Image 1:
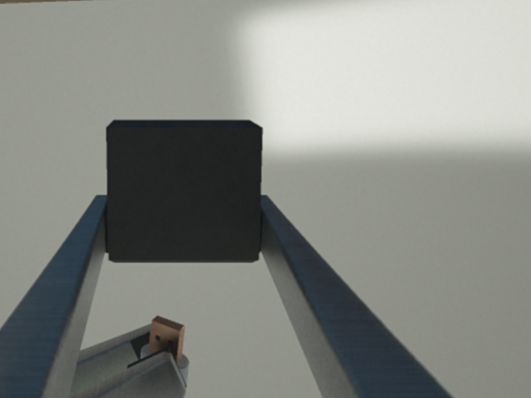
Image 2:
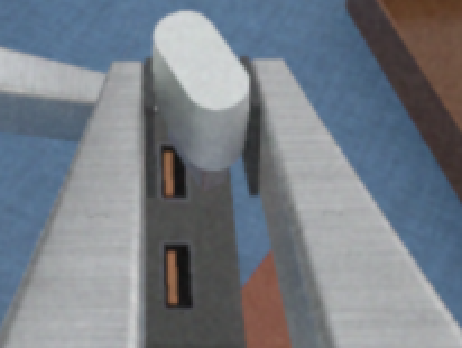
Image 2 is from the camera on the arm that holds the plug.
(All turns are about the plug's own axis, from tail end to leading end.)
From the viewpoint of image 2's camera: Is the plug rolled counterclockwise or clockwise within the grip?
Counterclockwise

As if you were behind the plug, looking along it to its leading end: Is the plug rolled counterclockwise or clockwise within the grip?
Counterclockwise

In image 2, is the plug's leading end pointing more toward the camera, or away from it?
Away

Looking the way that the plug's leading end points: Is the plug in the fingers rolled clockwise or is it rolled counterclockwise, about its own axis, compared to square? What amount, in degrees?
Counterclockwise, 28 deg
